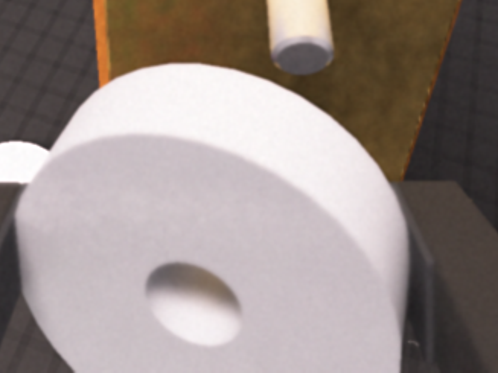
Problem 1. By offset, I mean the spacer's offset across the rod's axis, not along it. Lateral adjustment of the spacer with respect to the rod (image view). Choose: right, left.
Right
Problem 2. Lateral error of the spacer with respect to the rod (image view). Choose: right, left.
Left
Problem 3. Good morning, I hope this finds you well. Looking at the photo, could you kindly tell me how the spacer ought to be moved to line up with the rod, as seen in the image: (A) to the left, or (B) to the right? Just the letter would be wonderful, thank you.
B
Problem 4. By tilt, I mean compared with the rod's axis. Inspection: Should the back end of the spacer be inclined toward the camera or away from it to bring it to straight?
The back end should be inclined 19° away from the camera.
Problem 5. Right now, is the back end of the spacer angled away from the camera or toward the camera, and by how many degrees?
Toward the camera, 19 degrees
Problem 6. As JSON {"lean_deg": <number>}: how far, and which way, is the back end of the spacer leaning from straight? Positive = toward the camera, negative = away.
{"lean_deg": 19}
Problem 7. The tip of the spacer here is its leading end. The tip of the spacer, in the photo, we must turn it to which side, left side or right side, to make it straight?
left
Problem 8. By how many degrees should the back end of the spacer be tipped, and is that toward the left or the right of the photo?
16°, toward the right.
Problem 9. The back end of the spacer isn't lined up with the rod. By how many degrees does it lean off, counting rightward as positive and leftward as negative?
-16°
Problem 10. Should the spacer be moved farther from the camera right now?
Yes
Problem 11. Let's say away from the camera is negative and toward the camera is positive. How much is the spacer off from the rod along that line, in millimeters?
+0.9 mm
